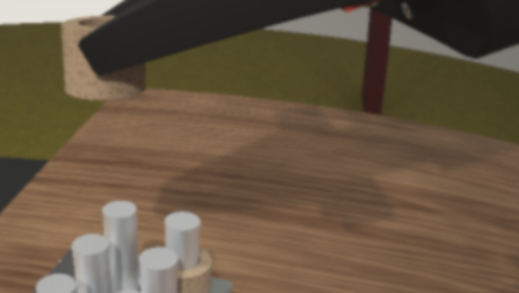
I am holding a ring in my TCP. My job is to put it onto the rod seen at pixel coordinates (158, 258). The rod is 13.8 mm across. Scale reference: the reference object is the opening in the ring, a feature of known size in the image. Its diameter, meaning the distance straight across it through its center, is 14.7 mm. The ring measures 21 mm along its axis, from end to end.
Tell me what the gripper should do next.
Swing the ring's top 3° left, pivoting on its leading end. Shift the ring 14 mm right and 2 mm toward the camera. Then guide it straight on.
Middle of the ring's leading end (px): [105, 88]
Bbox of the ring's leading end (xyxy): [65, 78, 145, 100]
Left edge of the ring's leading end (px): [65, 89]
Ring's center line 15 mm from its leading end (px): [103, 41]
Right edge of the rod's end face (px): [177, 257]
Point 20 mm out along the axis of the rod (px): [157, 209]
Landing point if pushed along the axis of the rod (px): [118, 256]
